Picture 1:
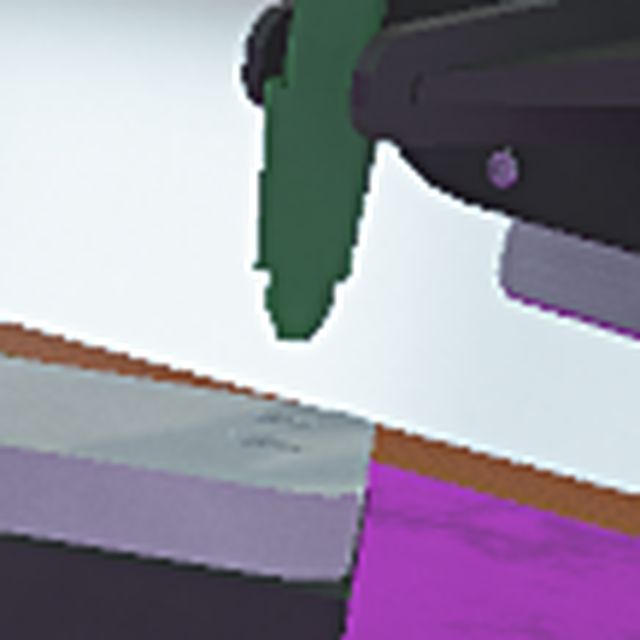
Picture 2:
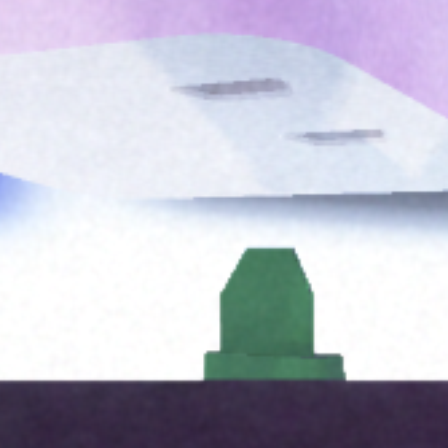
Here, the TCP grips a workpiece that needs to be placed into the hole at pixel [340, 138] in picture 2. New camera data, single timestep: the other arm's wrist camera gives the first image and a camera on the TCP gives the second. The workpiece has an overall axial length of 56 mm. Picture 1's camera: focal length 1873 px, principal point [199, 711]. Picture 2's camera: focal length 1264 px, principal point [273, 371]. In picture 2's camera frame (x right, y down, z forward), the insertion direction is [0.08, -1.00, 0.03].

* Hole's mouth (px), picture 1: [269, 442]
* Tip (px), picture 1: [292, 341]
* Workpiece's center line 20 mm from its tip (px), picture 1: [316, 167]
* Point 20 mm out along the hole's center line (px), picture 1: [296, 263]
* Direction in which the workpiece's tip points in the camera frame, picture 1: [-0.11, 0.87, 0.47]
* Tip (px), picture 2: [273, 246]
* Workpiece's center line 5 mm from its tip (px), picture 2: [273, 313]
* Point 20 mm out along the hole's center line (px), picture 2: [321, 383]
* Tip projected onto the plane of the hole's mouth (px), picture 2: [284, 111]
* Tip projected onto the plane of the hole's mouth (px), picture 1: [278, 428]

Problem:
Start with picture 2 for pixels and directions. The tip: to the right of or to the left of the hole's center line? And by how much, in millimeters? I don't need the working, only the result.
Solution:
4.6 mm left

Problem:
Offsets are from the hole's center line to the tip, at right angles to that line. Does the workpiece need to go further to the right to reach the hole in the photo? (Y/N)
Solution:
Y

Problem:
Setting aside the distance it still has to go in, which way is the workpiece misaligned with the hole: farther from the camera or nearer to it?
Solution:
Nearer

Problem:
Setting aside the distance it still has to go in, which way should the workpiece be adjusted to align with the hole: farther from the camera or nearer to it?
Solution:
Farther

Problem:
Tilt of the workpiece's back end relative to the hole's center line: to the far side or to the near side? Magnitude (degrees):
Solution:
7 deg to the far side

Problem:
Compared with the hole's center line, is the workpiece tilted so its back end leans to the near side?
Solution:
No

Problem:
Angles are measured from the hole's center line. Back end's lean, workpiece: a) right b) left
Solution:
a
